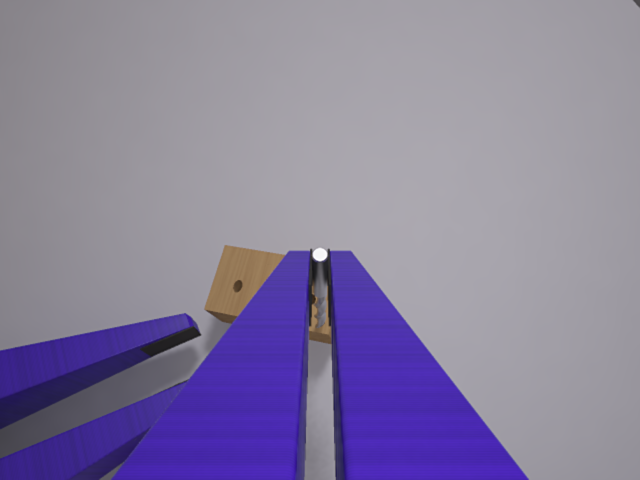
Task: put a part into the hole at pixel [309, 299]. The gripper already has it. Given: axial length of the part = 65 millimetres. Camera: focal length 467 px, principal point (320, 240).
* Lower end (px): (320, 324)
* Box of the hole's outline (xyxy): [303, 293, 315, 305]
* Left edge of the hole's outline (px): (303, 299)
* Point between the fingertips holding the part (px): (320, 267)
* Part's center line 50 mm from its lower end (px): (320, 274)
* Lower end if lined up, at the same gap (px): (309, 299)
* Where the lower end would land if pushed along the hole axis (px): (320, 324)
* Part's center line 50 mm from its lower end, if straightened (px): (296, 289)
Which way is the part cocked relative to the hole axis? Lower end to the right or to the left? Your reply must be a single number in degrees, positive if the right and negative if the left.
-9
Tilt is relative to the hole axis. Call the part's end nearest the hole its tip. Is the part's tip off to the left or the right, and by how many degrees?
The left, 9°
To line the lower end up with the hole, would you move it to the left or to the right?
Left
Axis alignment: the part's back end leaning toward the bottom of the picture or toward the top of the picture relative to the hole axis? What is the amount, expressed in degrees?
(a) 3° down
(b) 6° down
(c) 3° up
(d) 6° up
d
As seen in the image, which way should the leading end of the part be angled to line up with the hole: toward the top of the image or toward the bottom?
top
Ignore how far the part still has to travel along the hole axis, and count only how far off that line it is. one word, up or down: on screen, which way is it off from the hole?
down
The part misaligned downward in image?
Yes
